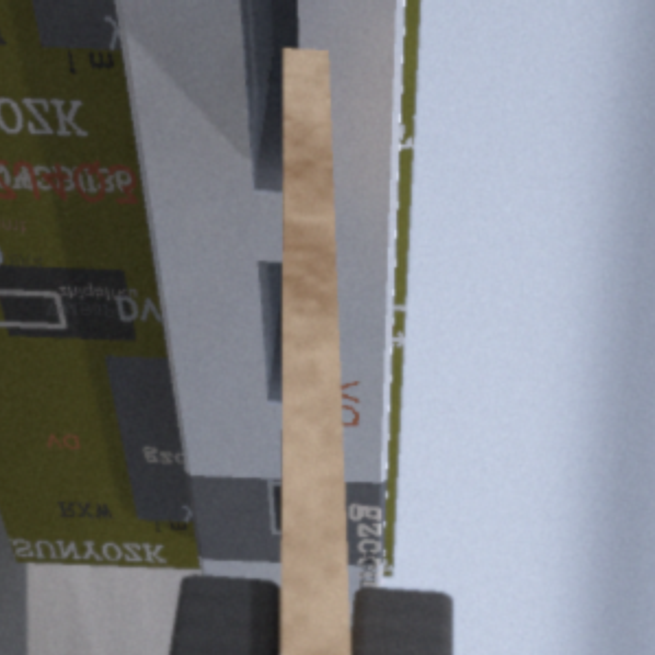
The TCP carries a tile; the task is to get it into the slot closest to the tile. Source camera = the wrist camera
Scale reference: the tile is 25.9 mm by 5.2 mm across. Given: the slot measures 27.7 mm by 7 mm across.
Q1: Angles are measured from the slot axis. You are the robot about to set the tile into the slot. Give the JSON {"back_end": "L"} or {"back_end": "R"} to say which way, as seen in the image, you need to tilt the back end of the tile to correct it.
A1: {"back_end": "L"}
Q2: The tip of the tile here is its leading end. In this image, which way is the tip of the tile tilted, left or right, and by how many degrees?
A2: Left, 4.1 degrees
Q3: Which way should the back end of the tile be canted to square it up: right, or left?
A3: It should be canted left.
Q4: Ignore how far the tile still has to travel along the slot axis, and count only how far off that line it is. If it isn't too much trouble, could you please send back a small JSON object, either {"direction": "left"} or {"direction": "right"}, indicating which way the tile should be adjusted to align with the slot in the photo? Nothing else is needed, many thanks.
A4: {"direction": "left"}
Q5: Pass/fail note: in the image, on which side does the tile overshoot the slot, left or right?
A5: Right
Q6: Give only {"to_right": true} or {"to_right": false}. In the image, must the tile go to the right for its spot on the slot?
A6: {"to_right": false}
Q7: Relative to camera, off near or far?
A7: Far
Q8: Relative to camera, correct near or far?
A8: Near
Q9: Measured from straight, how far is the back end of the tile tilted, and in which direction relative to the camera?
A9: 1.5°, toward the camera
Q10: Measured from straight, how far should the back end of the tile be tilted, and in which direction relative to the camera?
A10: 1.5°, away from the camera
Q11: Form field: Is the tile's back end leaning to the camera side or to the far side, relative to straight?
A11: The back end leans 1.5° to the camera side.
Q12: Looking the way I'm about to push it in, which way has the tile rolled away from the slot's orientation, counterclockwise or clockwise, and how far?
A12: Clockwise, 2.6°.
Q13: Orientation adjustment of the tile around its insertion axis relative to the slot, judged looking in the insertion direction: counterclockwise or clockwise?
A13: counterclockwise
